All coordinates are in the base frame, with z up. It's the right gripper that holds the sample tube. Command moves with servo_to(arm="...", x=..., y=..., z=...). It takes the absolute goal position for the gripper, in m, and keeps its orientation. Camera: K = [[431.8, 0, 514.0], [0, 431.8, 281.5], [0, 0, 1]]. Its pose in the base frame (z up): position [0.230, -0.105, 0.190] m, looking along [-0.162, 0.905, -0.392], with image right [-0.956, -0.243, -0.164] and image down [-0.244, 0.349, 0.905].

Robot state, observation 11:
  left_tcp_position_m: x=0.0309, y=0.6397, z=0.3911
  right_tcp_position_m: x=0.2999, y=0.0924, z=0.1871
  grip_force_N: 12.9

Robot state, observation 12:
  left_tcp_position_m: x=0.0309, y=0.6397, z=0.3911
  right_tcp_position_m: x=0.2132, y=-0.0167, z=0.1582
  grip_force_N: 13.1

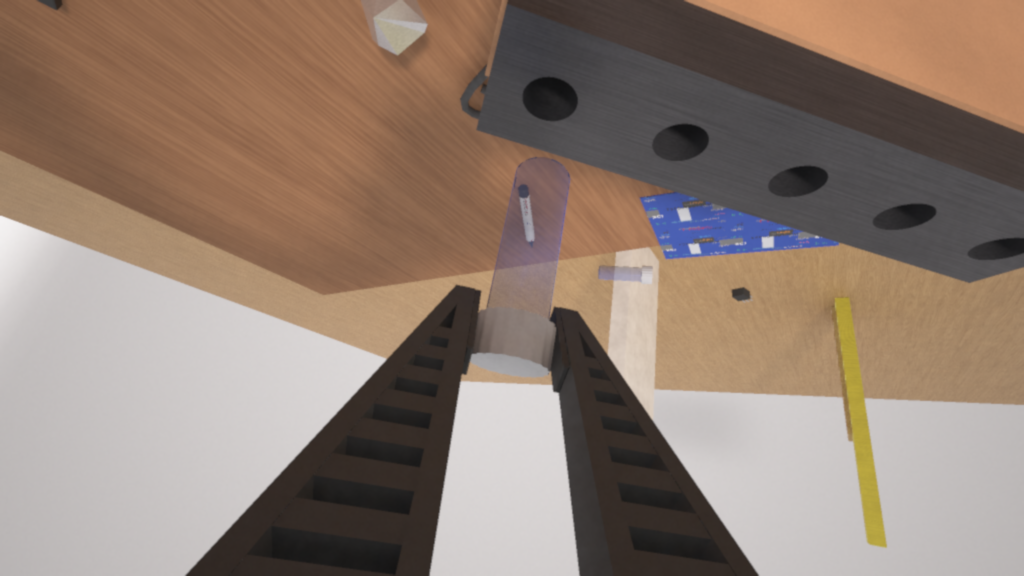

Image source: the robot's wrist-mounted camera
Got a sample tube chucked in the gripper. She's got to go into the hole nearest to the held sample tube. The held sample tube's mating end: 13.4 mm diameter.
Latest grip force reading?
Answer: 13.1 N
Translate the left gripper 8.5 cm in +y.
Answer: servo_to(arm="left", x=0.0309, y=0.7247, z=0.3911)
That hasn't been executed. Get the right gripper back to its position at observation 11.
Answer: servo_to(arm="right", x=0.2999, y=0.0924, z=0.1871)
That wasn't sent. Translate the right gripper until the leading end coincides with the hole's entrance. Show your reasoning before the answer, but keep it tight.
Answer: Now at x=0.2132, y=-0.0167, z=0.1582
Move by x=0.0026, y=-0.0051, z=-0.0182
x: 0.2132 + 0.0026 = 0.2158
y: -0.0167 - 0.0051 = -0.0218
z: 0.1582 - 0.0182 = 0.1400
Answer: servo_to(arm="right", x=0.2158, y=-0.0218, z=0.1400)
